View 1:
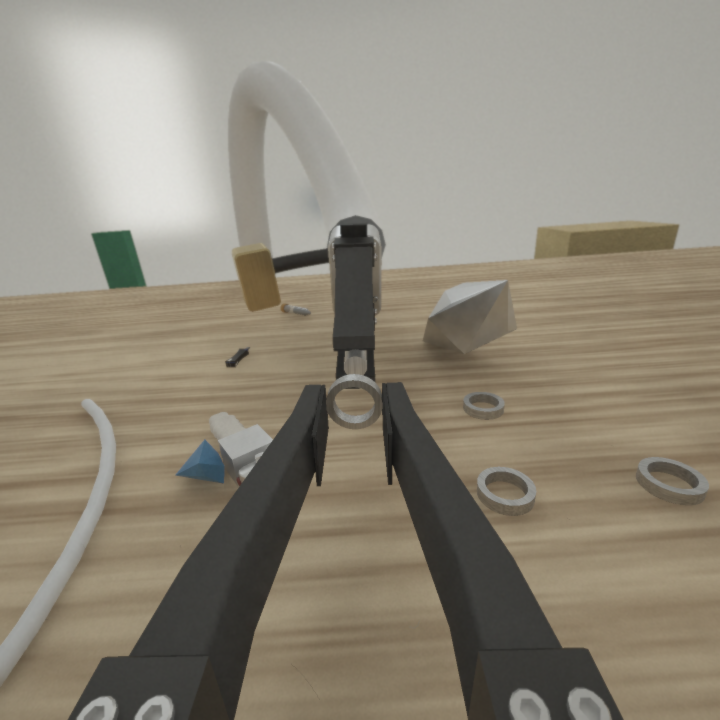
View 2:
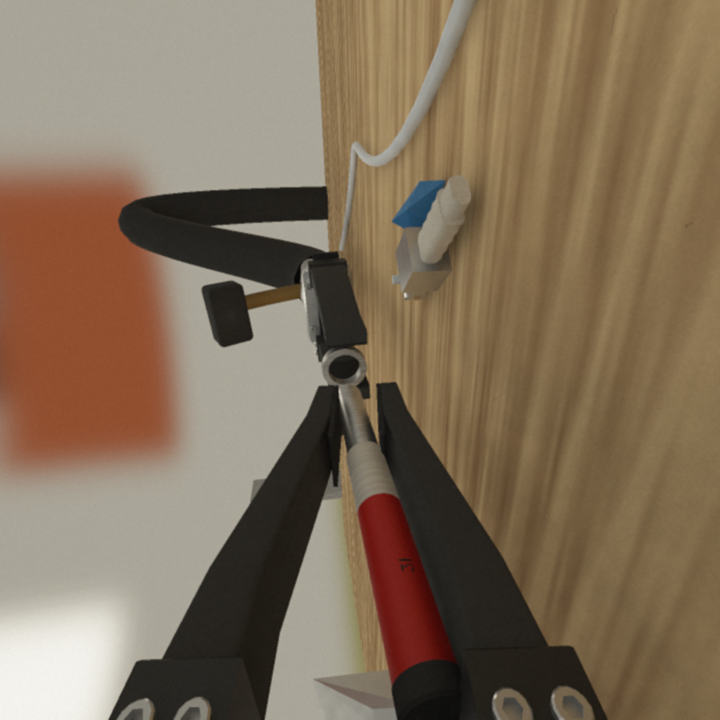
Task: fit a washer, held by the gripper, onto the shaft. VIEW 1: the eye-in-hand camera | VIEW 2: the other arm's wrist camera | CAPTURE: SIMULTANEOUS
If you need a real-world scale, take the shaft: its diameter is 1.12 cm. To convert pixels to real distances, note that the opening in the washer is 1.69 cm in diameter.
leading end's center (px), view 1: [354, 398]
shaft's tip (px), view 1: [355, 367]
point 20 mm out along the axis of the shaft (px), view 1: [354, 386]
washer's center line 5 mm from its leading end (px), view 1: [354, 404]
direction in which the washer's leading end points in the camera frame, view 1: [0.05, -0.40, 0.91]
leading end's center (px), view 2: [344, 369]
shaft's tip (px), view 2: [348, 396]
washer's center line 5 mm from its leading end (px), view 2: [343, 365]
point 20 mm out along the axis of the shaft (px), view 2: [343, 376]
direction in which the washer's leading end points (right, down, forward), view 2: [0.15, 0.43, -0.89]
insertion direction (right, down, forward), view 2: [0.16, 0.39, -0.91]
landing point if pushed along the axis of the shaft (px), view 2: [352, 395]
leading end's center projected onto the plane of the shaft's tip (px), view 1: [355, 370]

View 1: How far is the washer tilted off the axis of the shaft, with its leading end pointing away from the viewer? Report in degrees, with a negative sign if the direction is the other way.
-1

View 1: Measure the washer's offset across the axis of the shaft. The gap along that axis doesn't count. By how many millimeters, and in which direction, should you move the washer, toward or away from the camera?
2 mm toward the camera

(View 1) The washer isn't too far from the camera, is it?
Yes, it is.
